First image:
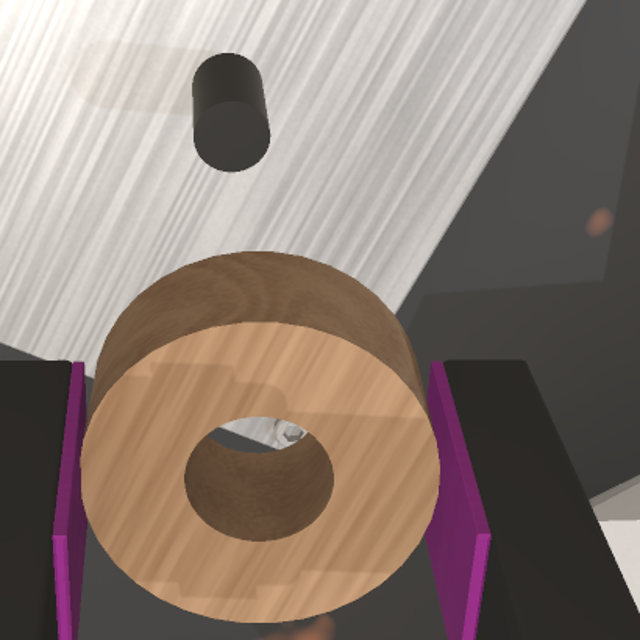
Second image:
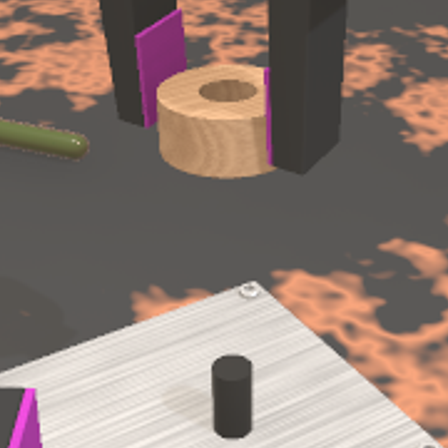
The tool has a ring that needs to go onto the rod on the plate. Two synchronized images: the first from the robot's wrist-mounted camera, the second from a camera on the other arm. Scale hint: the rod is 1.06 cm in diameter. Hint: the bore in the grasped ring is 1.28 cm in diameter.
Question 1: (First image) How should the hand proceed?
It's lined up and straight, so slide it straight on.
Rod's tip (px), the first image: (231, 137)
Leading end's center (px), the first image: (256, 396)
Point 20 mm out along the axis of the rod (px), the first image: (237, 200)
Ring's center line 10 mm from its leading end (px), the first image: (258, 457)
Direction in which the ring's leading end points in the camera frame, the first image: [0.02, -0.39, 0.92]
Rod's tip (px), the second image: (232, 367)
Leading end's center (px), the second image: (229, 147)
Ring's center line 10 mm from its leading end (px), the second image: (228, 105)
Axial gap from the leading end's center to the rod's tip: 62.7 mm
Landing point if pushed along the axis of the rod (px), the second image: (232, 367)
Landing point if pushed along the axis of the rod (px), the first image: (232, 138)
